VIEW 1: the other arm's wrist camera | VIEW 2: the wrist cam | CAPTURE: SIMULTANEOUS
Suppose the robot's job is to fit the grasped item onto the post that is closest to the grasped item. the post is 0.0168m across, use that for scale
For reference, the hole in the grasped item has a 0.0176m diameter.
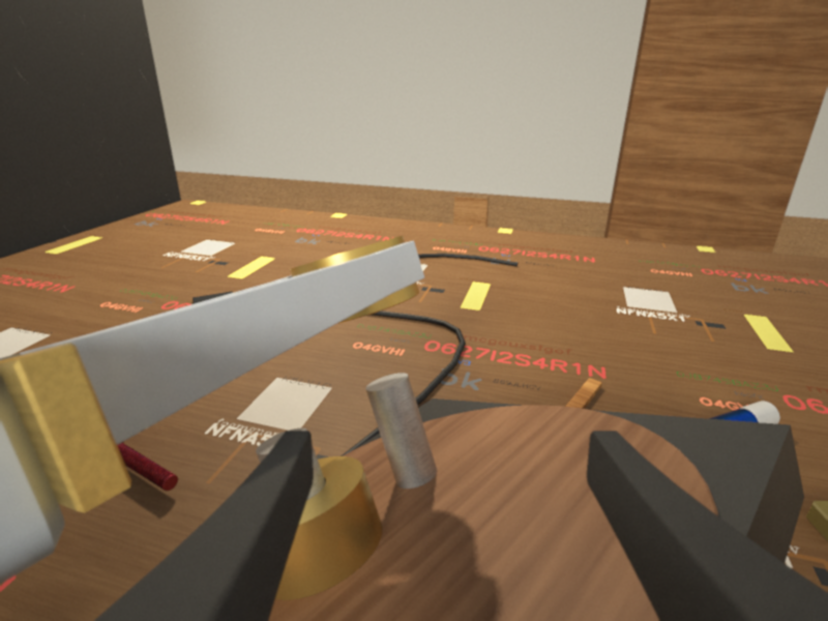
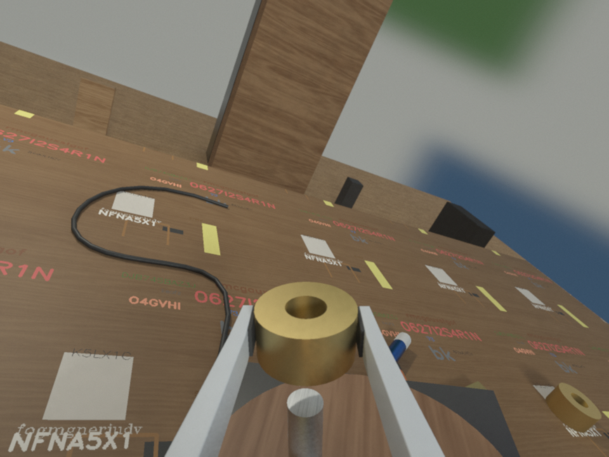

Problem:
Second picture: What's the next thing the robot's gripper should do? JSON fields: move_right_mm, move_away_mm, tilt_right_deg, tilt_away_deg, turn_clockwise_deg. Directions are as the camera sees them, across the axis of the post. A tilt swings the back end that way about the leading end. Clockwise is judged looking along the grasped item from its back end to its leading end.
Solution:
{"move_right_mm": -0.3, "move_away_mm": -0.2, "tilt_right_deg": 0, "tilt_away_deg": 0, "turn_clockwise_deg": 0}
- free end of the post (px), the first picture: (386, 381)
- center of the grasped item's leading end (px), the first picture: (364, 308)
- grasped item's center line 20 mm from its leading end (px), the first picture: (348, 256)
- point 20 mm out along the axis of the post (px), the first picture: (371, 332)
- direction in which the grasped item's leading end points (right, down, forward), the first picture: [0.28, 0.95, 0.13]
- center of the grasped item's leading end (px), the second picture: (306, 350)
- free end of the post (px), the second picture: (305, 402)
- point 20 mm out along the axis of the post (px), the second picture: (305, 367)
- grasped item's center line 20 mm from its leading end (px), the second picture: (305, 310)
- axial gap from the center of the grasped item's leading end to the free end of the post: 29 mm
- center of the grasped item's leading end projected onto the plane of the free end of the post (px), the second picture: (305, 401)
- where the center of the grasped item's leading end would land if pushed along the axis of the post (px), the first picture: (387, 381)

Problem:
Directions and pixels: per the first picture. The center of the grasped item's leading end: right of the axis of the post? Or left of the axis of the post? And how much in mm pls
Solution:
0 mm
